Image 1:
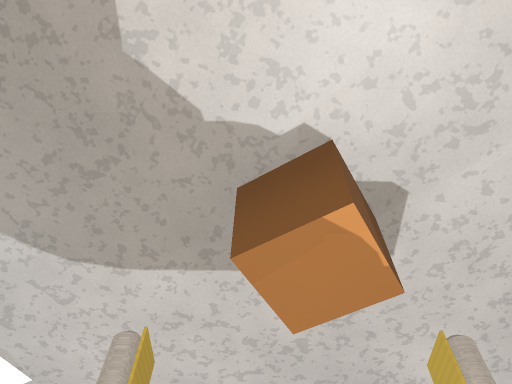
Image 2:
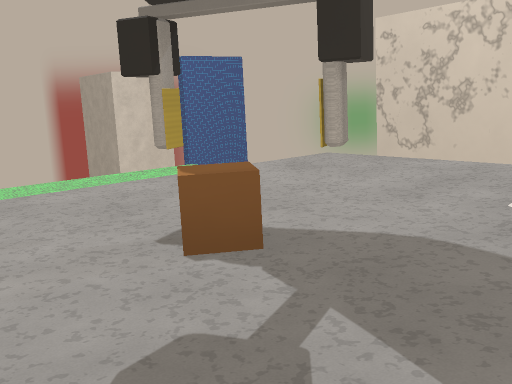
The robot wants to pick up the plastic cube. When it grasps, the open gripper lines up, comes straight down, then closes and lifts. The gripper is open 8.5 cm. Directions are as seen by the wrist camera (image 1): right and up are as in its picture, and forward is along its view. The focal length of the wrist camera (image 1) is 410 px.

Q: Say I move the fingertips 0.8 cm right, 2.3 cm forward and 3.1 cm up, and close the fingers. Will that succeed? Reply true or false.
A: true

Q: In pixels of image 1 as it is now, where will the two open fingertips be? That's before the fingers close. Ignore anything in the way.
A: (189, 234) and (427, 237)

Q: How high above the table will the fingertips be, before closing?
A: 1.0 cm
